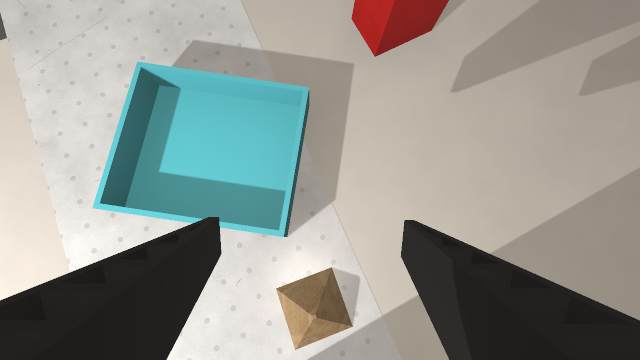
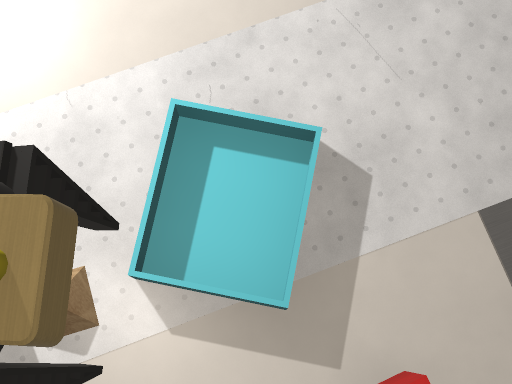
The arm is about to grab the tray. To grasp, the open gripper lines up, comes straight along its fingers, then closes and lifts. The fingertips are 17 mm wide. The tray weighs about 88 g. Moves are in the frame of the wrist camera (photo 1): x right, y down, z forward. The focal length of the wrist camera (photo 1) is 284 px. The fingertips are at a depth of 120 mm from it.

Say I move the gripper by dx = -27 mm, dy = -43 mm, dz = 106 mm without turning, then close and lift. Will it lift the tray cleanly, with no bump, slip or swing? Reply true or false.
true

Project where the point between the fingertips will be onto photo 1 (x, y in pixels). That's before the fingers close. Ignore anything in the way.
(281, 156)
